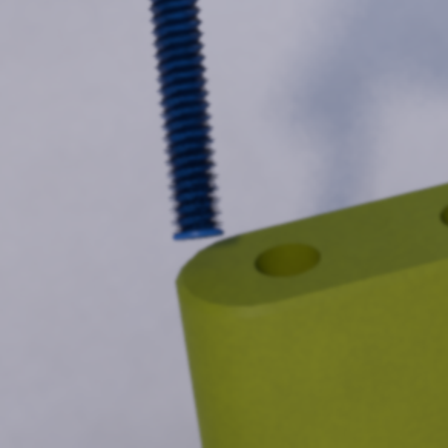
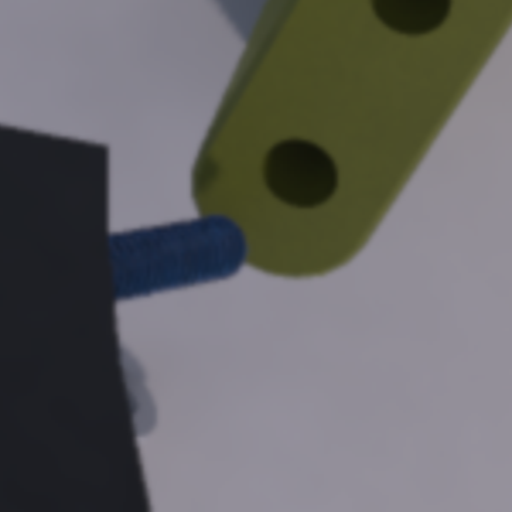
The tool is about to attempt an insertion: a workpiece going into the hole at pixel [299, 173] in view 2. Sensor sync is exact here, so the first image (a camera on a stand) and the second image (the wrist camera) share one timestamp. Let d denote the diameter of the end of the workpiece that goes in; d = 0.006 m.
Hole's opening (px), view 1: [287, 260]
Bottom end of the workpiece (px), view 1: [198, 237]
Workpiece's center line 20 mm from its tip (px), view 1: [179, 57]
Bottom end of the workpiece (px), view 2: [223, 246]
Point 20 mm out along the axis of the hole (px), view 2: [258, 297]
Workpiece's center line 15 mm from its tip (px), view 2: [126, 265]
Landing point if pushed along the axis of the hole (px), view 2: [231, 224]
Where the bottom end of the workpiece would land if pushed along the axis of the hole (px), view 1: [203, 267]
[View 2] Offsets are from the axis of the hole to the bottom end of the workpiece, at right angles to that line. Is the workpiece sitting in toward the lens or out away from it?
out
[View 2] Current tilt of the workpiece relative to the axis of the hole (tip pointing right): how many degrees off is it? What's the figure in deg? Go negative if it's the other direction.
28
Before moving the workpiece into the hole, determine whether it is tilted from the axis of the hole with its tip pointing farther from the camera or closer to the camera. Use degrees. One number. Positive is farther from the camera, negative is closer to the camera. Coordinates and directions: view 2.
15
